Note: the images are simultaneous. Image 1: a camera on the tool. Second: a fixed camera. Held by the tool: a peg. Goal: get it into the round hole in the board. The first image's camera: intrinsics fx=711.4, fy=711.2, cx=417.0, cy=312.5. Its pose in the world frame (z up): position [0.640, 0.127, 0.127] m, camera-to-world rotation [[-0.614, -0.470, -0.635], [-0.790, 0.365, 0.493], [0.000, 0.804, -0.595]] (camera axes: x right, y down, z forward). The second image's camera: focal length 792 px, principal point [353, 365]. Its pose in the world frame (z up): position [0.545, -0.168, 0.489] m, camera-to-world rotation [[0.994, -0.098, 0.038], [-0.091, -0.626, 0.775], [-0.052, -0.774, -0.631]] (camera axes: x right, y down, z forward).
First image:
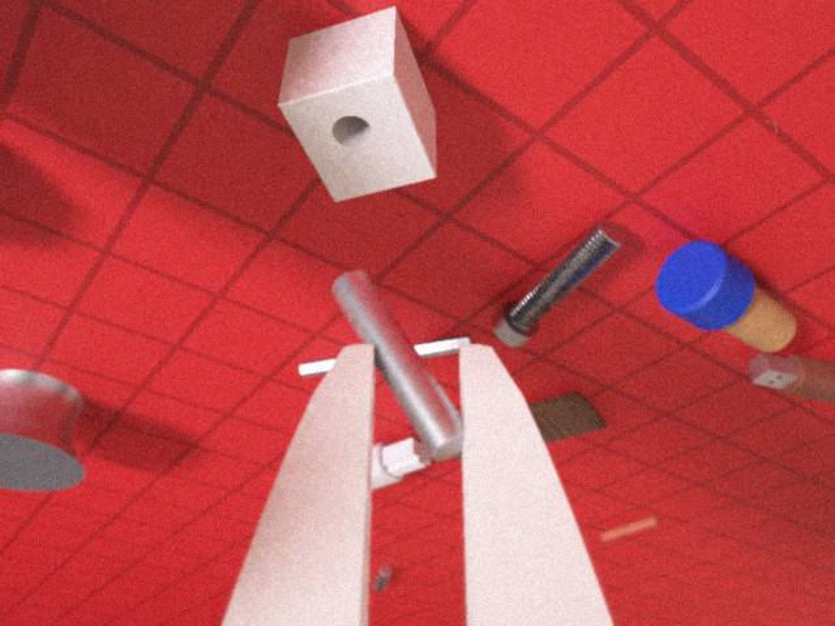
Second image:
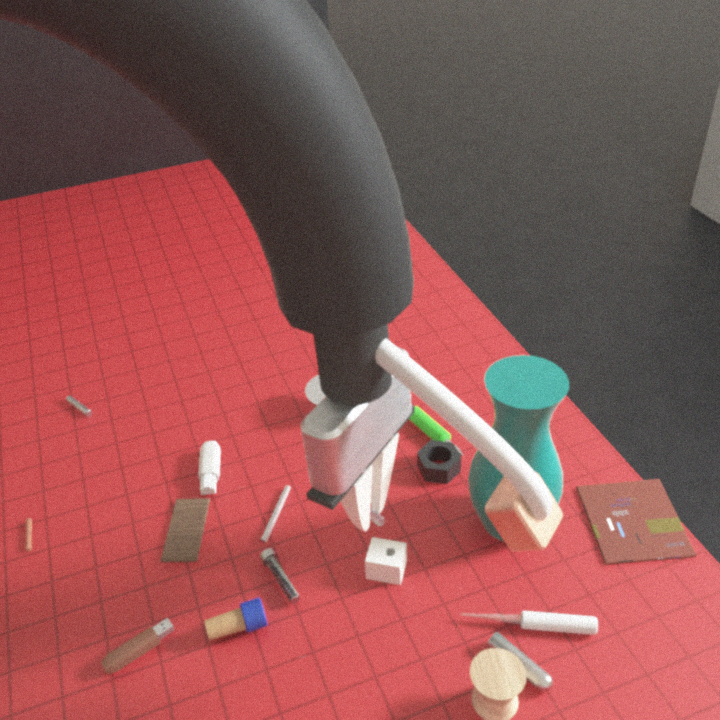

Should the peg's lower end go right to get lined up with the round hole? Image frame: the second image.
yes
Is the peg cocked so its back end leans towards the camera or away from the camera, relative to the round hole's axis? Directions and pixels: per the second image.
towards
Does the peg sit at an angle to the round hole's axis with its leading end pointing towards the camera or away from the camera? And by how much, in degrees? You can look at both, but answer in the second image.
24 degrees away
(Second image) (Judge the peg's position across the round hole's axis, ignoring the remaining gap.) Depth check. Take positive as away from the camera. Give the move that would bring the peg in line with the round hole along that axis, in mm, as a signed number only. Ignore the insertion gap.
-3.3
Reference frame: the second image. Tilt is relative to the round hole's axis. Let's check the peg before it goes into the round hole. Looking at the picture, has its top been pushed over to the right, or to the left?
Left
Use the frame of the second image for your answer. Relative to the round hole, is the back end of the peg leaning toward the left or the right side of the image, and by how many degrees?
Toward the left side, 17 degrees
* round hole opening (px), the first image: [352, 132]
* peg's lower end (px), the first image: [349, 283]
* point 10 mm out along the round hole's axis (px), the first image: [349, 168]
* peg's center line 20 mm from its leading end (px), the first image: [405, 373]
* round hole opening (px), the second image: [390, 552]
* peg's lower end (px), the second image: [380, 521]
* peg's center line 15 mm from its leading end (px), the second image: [373, 515]
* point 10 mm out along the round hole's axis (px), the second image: [389, 543]
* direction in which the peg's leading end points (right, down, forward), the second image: [0.33, 0.41, 0.85]
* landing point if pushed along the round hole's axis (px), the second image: [381, 548]
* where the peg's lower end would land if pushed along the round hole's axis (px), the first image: [358, 160]
